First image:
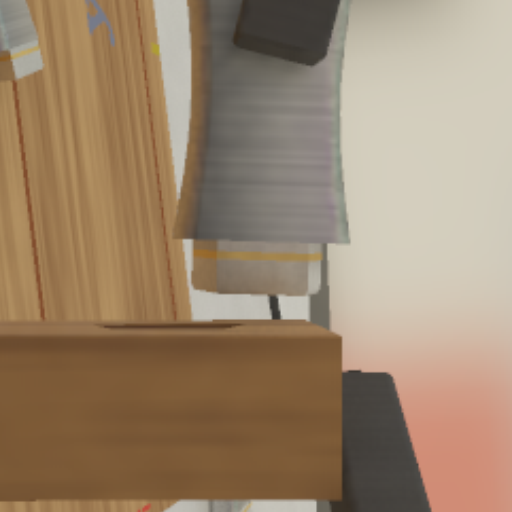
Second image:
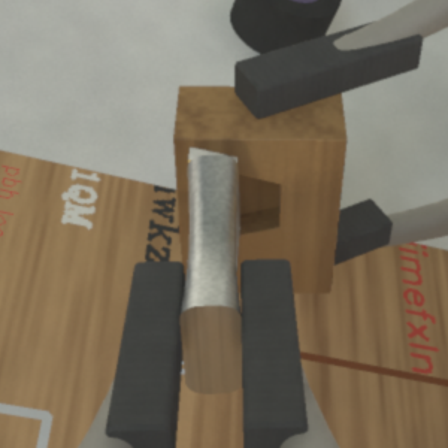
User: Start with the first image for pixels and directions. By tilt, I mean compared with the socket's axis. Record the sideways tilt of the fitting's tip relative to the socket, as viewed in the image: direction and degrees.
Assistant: Left, 1.9°
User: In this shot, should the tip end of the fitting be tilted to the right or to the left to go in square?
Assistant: It should be tilted to the right.
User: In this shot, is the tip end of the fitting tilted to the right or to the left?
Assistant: It's tilted to the left.
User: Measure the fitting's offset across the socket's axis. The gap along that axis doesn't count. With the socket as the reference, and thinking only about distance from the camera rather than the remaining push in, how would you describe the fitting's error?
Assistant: Further from the camera than the target
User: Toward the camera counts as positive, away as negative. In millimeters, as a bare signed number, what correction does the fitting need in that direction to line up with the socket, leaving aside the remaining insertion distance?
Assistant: 8
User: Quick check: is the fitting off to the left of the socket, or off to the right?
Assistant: It's off to the right.
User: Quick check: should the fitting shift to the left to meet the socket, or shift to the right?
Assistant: It should shift to the left.
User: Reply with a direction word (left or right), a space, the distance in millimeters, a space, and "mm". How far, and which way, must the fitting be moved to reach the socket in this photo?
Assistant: left 10 mm
